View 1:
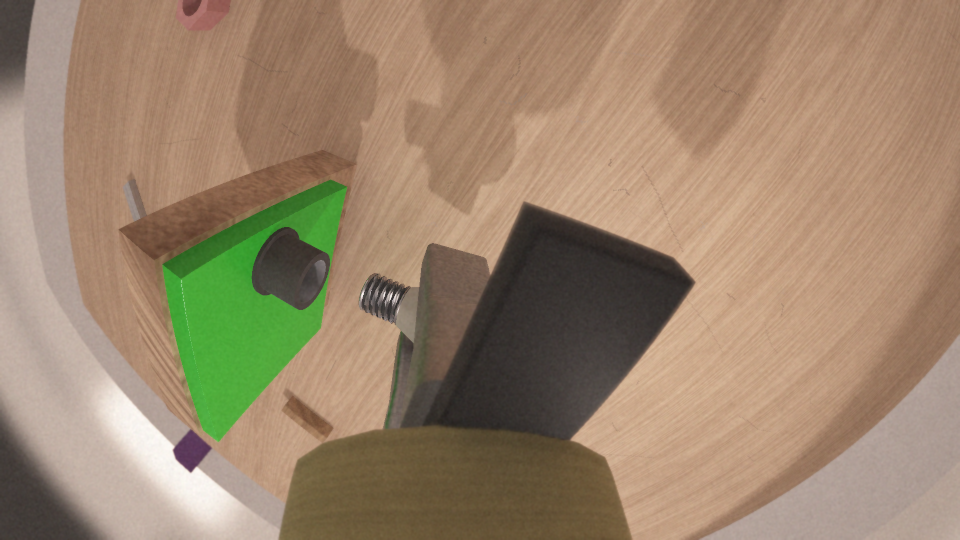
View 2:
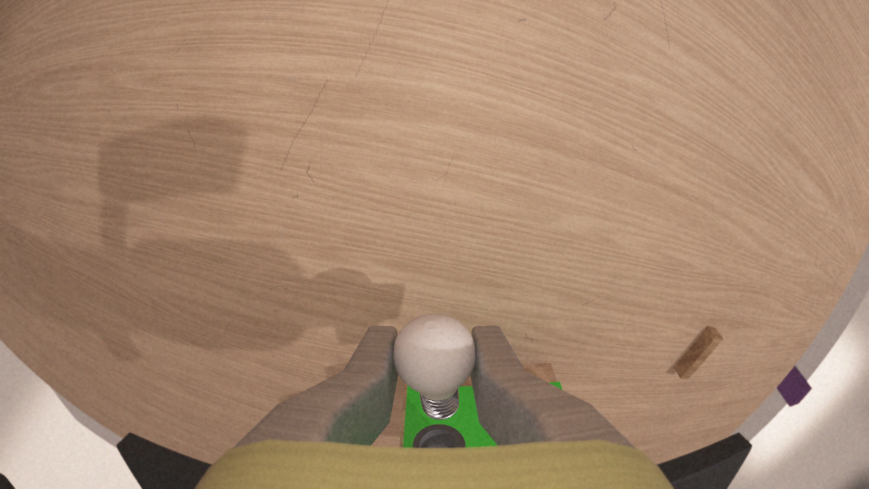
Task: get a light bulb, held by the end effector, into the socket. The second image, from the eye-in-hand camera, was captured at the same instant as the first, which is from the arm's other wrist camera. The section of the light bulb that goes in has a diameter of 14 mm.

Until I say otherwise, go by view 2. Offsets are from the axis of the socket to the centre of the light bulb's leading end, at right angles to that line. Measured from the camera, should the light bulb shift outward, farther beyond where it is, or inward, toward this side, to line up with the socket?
Inward
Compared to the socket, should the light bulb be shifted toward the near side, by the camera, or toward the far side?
Toward the near side, 8.8 mm.
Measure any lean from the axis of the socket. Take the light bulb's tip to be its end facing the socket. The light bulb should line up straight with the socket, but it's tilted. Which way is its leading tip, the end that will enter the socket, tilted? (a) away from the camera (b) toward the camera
a
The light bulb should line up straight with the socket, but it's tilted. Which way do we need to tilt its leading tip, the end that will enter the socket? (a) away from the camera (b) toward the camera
b
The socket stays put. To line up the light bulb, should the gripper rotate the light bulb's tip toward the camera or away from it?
Rotate the tip 2° toward the camera.
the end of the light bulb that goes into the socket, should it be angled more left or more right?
left
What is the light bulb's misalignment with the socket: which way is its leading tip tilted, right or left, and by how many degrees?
Right, 5 degrees
